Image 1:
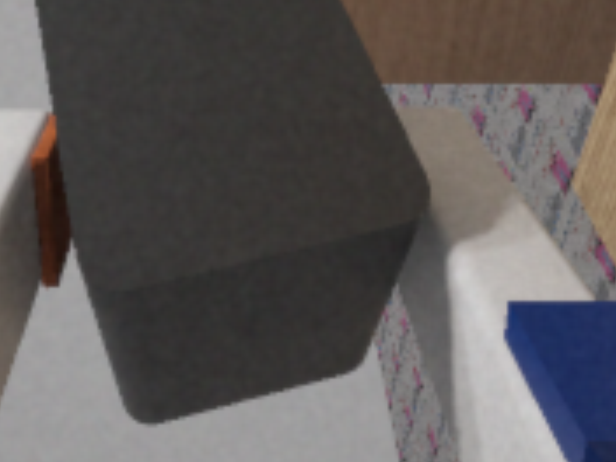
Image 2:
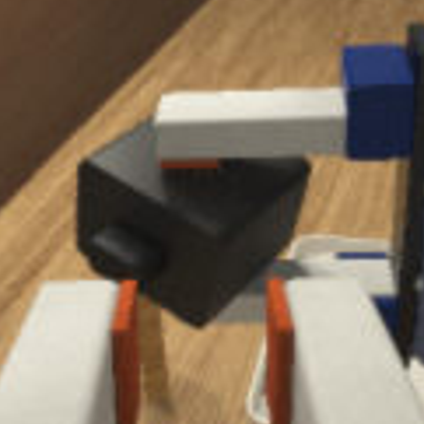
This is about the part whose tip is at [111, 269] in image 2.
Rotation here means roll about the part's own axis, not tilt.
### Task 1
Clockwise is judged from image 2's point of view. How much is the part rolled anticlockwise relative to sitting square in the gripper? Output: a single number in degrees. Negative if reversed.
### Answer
-14
